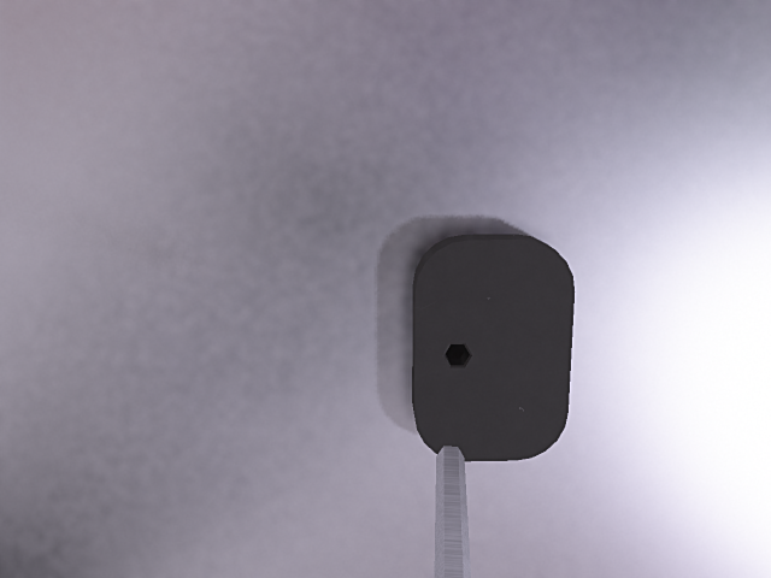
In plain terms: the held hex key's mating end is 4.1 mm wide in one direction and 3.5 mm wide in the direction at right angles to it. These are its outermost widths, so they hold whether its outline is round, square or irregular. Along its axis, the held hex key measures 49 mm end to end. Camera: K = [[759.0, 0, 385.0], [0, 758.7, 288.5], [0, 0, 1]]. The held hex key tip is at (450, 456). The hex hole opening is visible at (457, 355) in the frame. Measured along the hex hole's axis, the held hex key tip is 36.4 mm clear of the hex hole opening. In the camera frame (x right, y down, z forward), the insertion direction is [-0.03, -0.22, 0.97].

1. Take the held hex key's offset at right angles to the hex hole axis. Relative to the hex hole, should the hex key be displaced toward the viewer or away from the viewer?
Toward the viewer
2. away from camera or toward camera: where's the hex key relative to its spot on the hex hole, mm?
away from camera, 2 mm
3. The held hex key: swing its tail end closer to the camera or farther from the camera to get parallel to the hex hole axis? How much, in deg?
1.5° closer
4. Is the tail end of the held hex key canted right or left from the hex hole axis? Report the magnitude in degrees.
6.7° left
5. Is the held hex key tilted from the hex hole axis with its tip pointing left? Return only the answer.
no
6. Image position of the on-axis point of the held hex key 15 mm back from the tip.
(451, 514)
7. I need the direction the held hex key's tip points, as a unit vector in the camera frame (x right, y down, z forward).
[0.07, -0.28, 0.96]
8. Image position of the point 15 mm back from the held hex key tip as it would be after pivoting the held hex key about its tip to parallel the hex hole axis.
(463, 508)
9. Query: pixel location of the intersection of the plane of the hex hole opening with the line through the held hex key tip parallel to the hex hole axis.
(428, 373)
